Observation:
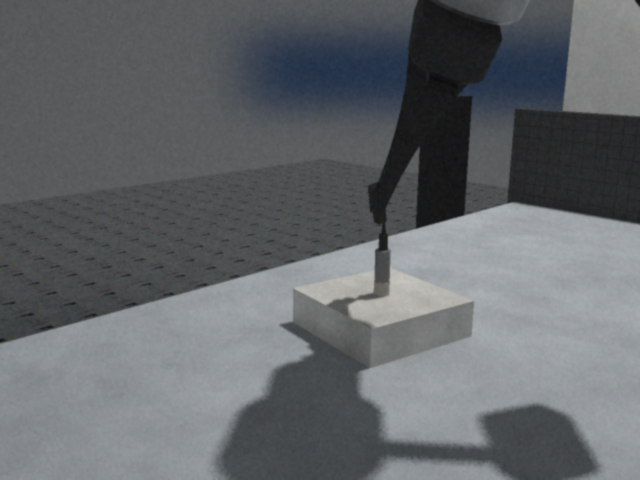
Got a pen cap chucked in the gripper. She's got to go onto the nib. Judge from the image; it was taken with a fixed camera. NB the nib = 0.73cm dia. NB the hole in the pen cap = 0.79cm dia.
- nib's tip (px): (383, 223)
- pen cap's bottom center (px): (380, 220)
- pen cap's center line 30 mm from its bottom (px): (377, 187)
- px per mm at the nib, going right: 1.3
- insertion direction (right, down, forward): [-0.01, 0.96, 0.26]
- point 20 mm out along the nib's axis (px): (384, 197)
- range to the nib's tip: 51.0 cm
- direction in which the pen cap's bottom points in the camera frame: [0.12, 0.76, 0.63]
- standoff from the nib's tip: 2.1 mm
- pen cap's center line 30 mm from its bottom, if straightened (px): (381, 180)
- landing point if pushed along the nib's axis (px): (379, 223)
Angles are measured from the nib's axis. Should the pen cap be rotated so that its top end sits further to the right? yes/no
yes
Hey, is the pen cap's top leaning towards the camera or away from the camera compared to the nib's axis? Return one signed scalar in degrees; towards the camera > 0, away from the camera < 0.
25
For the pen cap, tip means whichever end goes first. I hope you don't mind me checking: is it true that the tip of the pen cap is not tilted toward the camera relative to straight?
Yes
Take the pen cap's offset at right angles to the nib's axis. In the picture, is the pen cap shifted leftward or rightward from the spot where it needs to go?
It's shifted leftward.
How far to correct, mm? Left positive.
-3.0 mm
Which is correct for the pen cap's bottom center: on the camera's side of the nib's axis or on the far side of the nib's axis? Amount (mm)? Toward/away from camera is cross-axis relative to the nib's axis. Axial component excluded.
Hard to tell from this view: somewhere between 10.0 mm to the camera's side and 4.0 mm to the far side. I'd look again from closer, or from another side.
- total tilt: 25°
